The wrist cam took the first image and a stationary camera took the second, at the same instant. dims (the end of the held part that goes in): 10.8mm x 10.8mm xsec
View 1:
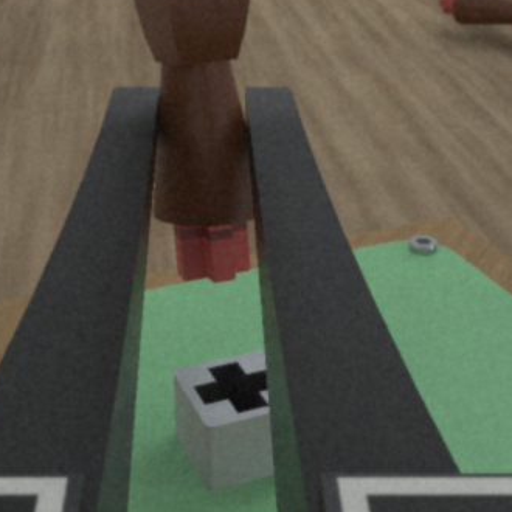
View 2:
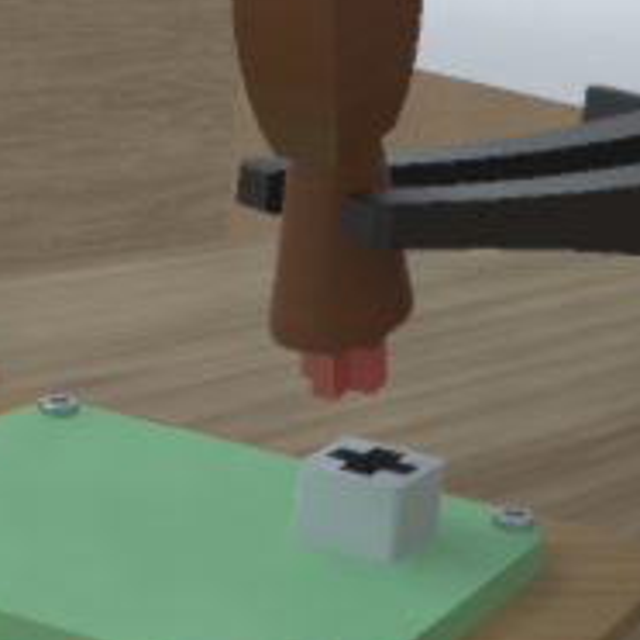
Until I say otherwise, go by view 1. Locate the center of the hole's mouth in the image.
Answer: (237, 386)
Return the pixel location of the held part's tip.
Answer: (214, 273)
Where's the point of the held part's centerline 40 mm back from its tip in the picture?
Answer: (191, 14)
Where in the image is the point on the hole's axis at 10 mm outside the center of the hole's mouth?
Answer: (237, 328)
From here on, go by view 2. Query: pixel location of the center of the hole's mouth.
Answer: (373, 461)
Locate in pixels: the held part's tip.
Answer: (344, 381)
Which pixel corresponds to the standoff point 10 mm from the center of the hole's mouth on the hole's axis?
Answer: (380, 390)
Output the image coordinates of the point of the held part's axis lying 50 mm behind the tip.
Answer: (330, 5)
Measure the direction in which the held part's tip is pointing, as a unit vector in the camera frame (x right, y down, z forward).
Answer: [-0.01, 0.84, 0.54]
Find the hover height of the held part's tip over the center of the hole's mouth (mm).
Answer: 13.6 mm
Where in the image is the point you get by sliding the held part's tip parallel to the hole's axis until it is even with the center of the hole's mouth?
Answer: (335, 480)
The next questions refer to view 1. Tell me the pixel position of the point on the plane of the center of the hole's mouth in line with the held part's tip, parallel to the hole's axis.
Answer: (215, 350)
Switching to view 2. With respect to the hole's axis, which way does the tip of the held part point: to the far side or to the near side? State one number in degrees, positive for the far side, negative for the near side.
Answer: 13
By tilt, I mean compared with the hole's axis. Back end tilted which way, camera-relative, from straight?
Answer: Toward the camera.
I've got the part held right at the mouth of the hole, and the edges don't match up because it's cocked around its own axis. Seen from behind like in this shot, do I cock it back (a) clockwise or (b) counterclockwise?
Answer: b
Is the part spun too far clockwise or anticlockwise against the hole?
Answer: clockwise
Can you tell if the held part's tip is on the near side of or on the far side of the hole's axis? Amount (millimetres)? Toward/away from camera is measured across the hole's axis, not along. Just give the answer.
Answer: near side, 9.3 mm
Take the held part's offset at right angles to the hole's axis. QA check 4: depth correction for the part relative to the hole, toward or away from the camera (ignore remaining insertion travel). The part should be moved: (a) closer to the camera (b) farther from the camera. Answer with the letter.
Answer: b
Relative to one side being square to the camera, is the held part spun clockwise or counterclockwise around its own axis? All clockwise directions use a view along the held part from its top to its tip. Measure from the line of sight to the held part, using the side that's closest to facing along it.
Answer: clockwise
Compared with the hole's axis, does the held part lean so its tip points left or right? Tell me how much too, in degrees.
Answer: right, 6 deg
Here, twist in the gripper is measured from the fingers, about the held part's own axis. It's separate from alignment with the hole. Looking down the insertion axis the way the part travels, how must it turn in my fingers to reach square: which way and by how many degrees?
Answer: Clockwise, 17 degrees
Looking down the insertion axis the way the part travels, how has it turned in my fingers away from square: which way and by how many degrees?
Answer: Counterclockwise, 17 degrees
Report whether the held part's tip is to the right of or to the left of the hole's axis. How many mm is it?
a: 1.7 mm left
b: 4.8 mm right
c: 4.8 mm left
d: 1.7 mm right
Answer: c
